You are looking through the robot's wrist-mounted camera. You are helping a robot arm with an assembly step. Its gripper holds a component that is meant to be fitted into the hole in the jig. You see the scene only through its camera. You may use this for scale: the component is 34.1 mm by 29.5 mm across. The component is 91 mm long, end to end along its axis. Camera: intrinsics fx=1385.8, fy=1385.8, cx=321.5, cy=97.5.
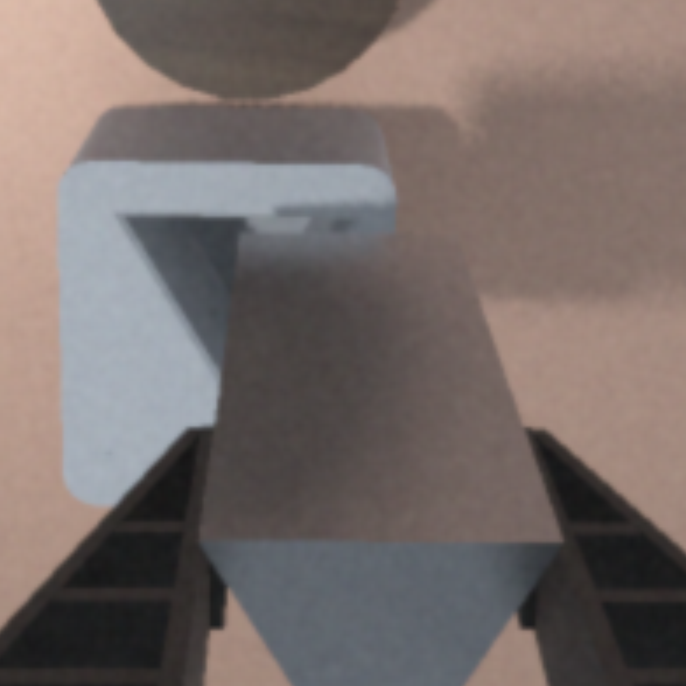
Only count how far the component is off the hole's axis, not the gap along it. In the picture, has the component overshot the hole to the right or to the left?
It has overshot to the right.

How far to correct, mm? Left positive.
18 mm

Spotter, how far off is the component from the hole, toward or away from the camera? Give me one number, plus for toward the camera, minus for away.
+4 mm

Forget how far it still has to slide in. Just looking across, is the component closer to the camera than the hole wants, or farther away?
closer

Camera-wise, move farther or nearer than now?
Farther
